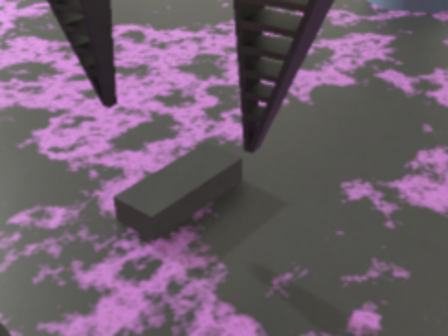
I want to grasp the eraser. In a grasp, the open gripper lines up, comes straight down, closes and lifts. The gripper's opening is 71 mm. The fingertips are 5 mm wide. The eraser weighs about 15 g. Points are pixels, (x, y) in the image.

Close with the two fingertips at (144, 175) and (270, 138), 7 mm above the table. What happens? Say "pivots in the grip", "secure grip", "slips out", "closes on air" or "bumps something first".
slips out
